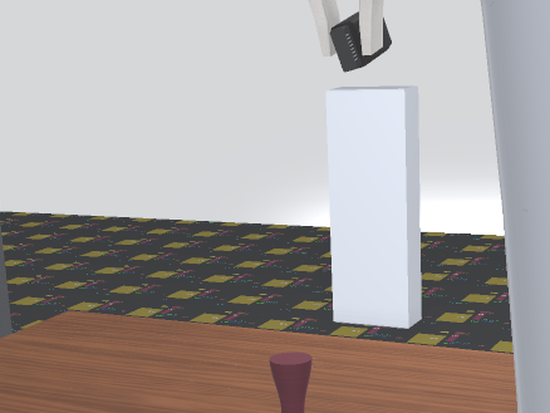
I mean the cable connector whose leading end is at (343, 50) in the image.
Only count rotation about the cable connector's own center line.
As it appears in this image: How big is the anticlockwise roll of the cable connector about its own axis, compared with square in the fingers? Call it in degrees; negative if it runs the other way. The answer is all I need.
15
